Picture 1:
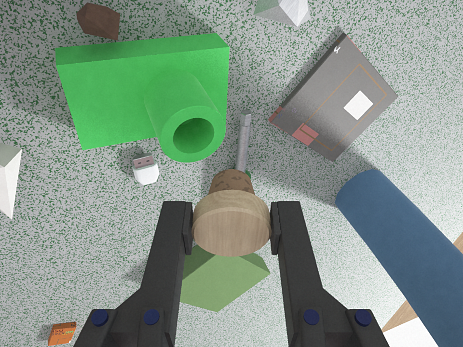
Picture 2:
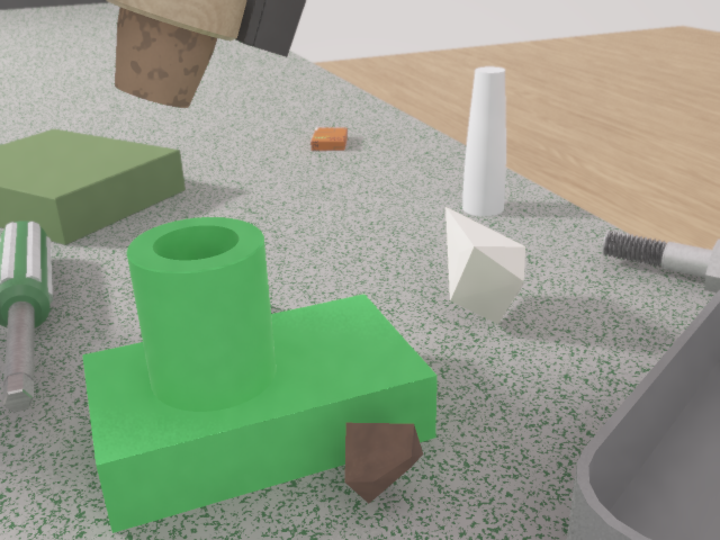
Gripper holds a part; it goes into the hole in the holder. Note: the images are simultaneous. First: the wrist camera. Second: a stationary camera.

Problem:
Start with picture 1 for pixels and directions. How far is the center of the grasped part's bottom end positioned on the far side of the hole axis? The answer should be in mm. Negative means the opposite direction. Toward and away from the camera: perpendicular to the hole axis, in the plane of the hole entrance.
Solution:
2.0
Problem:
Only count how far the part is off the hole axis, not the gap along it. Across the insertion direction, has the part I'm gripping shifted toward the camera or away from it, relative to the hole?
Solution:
It has shifted away from the camera.
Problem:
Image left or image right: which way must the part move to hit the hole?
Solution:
Image left
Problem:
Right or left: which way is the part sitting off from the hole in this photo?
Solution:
right
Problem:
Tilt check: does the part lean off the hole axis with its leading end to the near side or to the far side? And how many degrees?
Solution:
far side, 8°
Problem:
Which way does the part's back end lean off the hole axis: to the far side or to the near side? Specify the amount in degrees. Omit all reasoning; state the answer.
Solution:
near side, 8°
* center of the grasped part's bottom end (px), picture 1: (231,183)
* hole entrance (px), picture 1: (194,136)
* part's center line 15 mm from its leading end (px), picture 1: (231,208)
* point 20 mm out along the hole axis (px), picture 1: (205,159)
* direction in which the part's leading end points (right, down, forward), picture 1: [0.00, -0.68, 0.73]
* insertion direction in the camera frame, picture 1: [-0.37, -0.64, 0.67]
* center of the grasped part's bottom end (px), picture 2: (152,96)
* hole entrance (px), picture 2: (196,242)
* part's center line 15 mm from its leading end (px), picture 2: (167,34)
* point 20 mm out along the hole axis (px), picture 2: (186,170)
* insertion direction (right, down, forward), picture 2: [0.03, 0.90, 0.44]
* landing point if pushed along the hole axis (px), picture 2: (175,245)
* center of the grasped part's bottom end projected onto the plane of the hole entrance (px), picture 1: (204,134)
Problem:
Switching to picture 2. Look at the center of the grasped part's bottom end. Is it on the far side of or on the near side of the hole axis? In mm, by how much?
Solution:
near side, 0.8 mm
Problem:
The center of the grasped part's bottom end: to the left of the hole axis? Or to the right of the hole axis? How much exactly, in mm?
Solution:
left, 5.6 mm
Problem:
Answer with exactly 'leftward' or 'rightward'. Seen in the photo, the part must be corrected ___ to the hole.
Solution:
rightward
